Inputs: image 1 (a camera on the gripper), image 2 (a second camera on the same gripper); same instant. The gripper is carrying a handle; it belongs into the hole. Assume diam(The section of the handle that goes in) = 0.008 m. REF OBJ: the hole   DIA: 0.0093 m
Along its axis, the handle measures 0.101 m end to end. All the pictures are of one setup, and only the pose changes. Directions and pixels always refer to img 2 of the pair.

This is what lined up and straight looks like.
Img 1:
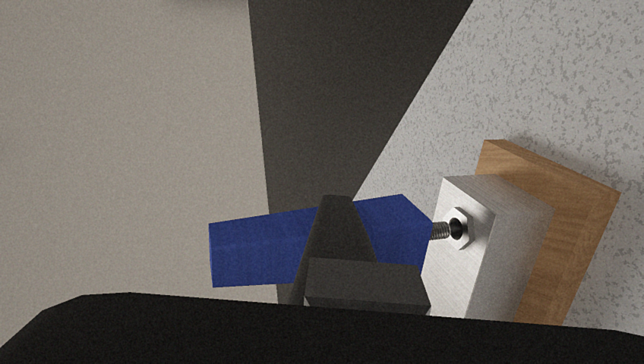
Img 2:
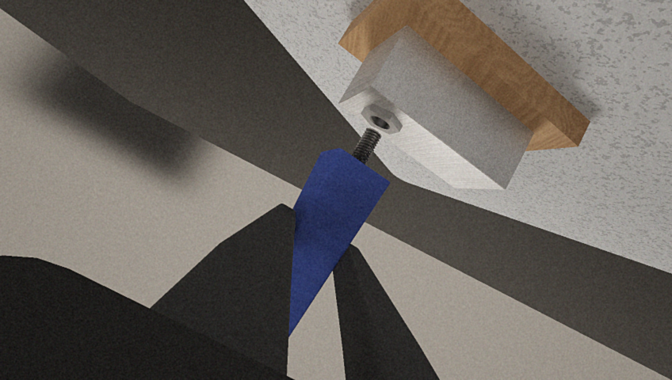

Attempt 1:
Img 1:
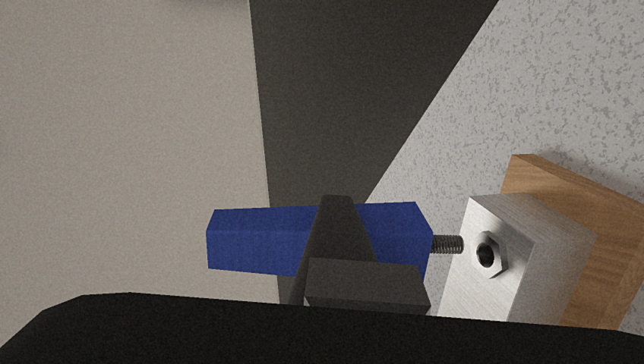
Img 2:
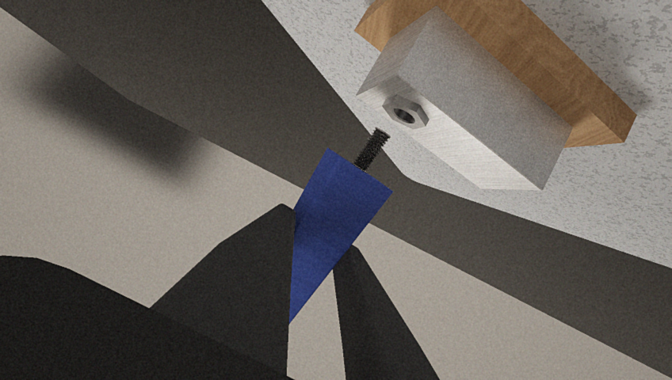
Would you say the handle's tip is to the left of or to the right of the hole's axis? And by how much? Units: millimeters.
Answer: Left, 3.9 mm
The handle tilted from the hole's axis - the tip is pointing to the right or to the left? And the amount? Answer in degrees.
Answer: Right, 4 deg
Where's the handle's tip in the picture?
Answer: (383, 131)
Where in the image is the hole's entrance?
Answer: (403, 116)

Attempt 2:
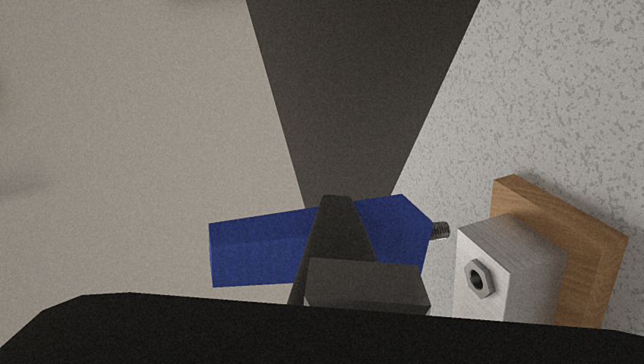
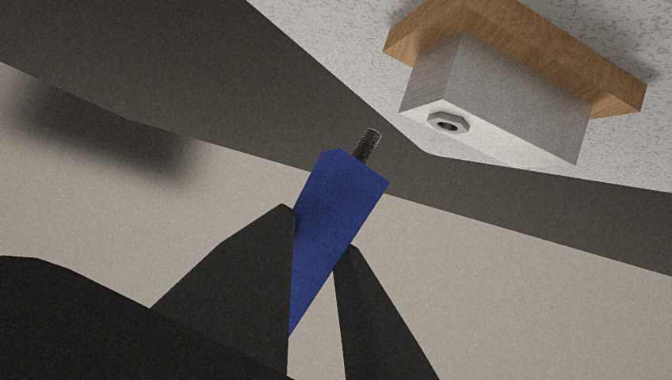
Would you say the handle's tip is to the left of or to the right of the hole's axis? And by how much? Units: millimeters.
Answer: Left, 30.2 mm
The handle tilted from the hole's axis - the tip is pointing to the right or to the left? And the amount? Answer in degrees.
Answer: Right, 11 deg
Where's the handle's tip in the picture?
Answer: (374, 132)
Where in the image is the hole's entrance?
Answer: (447, 126)

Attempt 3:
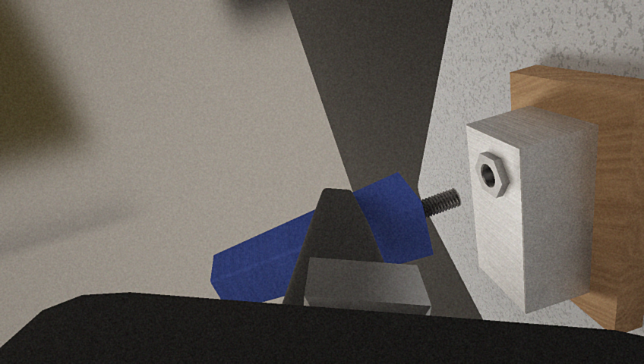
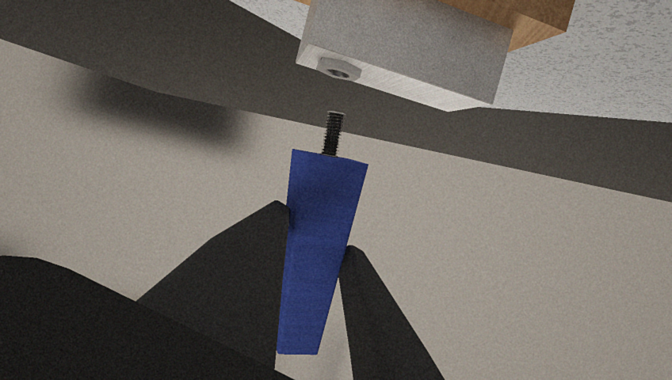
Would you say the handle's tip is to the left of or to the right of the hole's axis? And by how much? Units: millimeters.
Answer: Right, 3.6 mm
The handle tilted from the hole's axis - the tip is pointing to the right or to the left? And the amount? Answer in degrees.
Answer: Left, 4 deg
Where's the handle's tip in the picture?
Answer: (336, 112)
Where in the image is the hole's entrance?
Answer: (337, 73)

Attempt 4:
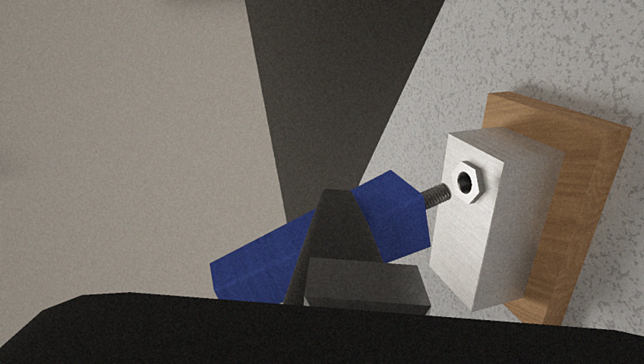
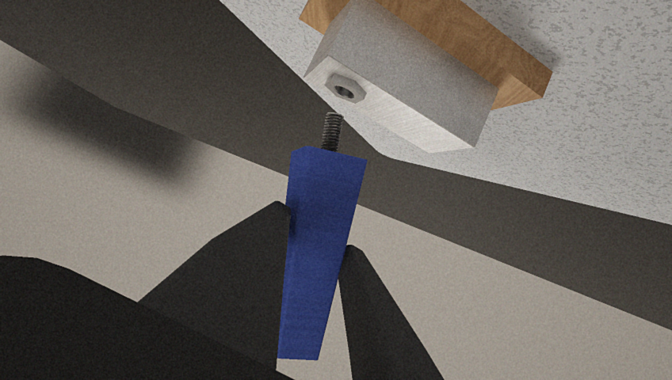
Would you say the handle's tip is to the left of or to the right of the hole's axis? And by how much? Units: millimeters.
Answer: Right, 0.9 mm
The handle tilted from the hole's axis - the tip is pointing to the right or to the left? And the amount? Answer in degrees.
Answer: Left, 15 deg
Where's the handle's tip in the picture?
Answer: (335, 114)
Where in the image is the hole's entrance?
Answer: (343, 92)

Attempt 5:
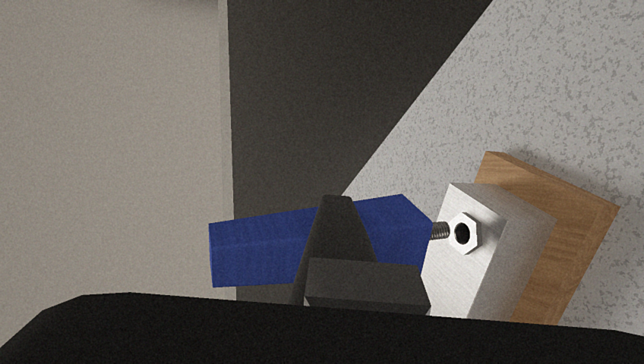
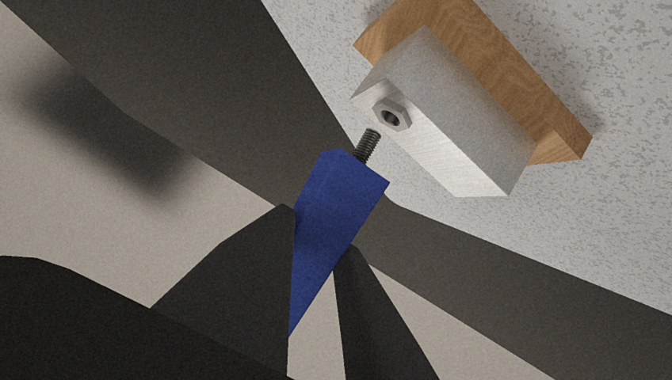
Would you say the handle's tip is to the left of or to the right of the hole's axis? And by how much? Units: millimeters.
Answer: Left, 2.1 mm
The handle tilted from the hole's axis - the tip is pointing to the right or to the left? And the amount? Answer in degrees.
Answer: Left, 5 deg
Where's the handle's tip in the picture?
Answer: (374, 132)
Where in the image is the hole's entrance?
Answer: (390, 118)
